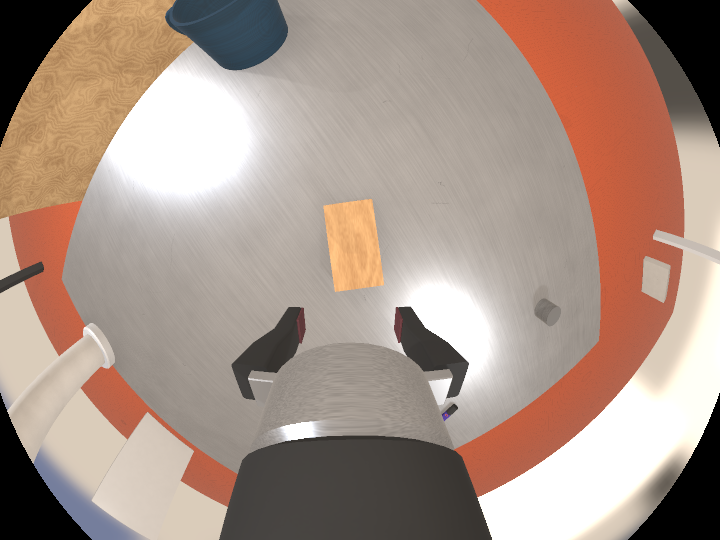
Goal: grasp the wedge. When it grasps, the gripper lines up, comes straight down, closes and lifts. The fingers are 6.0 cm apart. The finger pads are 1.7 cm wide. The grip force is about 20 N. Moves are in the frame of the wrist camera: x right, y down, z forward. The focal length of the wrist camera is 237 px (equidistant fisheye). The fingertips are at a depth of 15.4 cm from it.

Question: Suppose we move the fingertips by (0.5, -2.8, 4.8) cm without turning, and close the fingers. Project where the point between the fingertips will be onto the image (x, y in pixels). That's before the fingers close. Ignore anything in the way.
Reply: (357, 274)

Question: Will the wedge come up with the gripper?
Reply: Yes

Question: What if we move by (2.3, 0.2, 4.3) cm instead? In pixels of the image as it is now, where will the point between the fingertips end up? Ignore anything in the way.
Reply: (378, 310)

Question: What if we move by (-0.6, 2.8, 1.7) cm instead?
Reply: (342, 350)

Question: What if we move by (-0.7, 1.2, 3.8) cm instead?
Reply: (343, 323)

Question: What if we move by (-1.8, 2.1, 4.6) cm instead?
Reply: (331, 331)

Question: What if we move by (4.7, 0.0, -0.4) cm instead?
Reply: (421, 319)

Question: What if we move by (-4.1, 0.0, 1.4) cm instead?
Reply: (295, 314)

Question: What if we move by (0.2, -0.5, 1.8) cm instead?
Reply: (352, 307)
